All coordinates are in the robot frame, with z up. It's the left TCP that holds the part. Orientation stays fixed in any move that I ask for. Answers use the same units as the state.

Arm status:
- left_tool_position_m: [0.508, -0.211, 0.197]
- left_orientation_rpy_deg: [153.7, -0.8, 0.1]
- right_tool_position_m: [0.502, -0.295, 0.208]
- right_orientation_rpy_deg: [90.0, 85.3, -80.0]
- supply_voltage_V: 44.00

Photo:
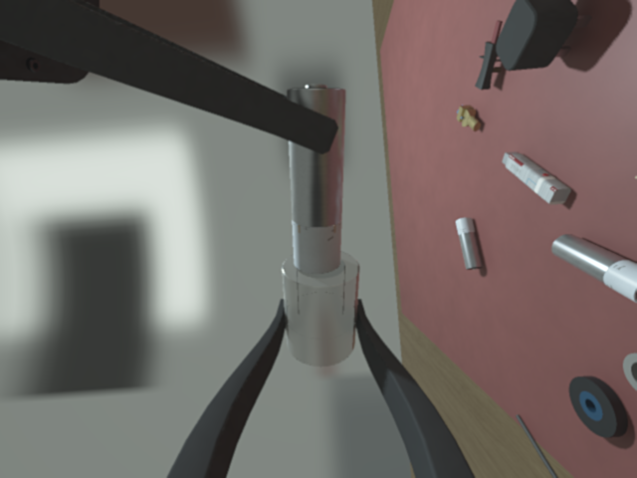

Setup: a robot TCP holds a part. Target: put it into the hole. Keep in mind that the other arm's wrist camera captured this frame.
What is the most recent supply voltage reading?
44.00 V
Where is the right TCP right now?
[0.502, -0.295, 0.208]
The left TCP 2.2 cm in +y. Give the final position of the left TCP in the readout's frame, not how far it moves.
[0.508, -0.189, 0.197]
